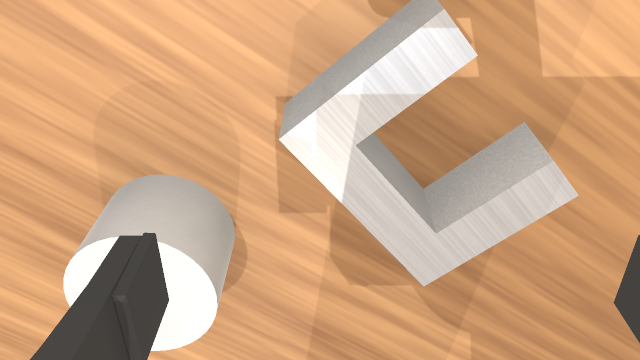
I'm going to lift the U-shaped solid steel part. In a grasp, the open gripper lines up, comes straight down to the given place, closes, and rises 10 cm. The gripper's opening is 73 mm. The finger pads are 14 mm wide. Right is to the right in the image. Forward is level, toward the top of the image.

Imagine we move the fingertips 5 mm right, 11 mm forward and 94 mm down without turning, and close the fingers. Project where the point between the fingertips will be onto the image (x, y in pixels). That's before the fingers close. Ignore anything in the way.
(379, 34)

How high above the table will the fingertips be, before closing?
10 mm

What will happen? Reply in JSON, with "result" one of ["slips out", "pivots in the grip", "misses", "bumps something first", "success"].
{"result": "pivots in the grip"}

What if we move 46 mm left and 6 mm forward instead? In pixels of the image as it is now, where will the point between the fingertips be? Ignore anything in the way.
(95, 235)

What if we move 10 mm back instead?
(387, 315)

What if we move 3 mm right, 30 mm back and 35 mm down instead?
(381, 272)

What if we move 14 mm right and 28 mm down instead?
(448, 179)

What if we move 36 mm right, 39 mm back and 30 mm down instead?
(516, 315)
